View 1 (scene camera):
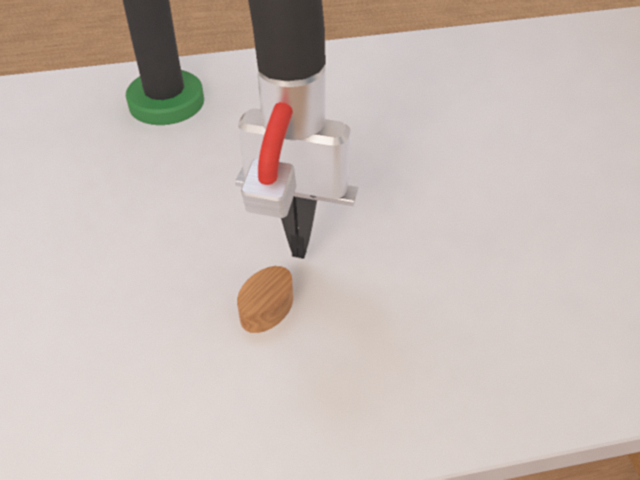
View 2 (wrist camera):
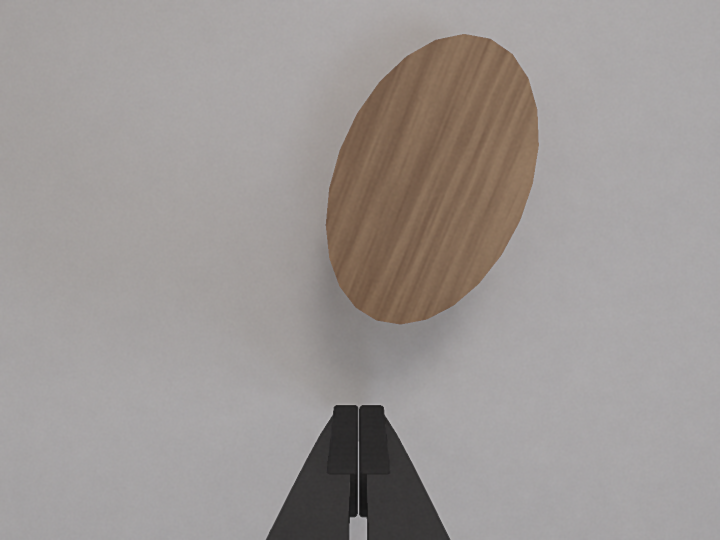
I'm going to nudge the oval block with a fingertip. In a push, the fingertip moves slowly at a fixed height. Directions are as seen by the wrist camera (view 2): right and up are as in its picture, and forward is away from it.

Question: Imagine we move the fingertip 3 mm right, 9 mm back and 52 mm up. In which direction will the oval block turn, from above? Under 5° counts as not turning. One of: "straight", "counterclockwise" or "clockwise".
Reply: clockwise

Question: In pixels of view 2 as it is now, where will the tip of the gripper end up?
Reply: (374, 203)

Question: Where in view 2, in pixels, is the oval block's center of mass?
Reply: (423, 183)
